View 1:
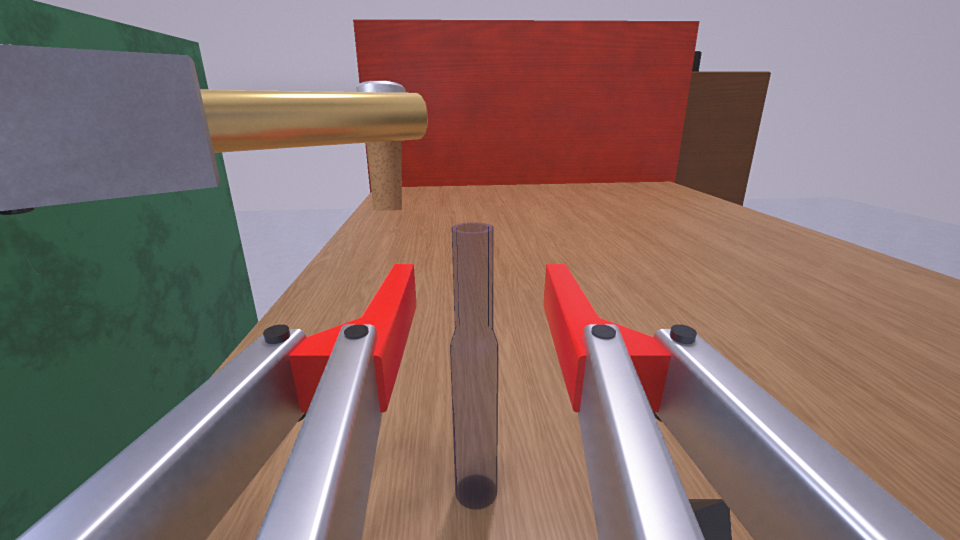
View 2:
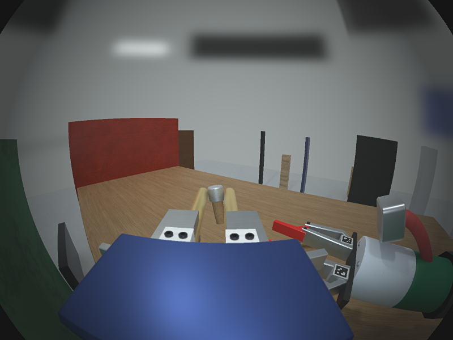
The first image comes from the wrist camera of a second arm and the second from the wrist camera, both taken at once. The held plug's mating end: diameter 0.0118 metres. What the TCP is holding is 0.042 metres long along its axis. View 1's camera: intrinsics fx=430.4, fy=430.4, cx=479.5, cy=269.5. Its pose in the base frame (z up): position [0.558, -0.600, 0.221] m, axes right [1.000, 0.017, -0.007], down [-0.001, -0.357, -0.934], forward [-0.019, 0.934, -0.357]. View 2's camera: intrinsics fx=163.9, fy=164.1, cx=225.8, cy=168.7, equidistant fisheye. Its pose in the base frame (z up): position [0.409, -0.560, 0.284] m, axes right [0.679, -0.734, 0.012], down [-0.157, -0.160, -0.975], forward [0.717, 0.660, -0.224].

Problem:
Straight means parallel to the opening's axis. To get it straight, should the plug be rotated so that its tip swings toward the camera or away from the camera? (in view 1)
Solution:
Away from the camera
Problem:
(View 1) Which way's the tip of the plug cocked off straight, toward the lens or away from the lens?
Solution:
Toward
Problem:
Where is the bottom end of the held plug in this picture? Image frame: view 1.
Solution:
(387, 210)
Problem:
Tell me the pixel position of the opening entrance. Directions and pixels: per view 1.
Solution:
(472, 227)
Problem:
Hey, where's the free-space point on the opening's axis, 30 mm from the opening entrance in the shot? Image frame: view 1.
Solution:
(471, 145)
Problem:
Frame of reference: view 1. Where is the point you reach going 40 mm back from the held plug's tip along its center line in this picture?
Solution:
(380, 92)
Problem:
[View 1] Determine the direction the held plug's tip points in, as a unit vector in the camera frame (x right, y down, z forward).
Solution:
[0.02, 0.98, 0.18]
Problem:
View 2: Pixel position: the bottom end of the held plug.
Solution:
(220, 222)
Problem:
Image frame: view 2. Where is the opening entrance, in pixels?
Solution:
(234, 217)
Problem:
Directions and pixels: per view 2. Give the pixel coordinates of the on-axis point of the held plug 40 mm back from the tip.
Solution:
(215, 188)
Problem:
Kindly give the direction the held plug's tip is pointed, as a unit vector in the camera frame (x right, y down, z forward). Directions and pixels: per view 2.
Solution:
[0.14, 0.98, 0.11]
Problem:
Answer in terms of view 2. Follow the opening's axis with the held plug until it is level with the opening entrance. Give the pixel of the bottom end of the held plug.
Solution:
(220, 228)
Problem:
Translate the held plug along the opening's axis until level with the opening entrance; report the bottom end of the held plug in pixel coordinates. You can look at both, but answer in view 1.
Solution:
(389, 231)
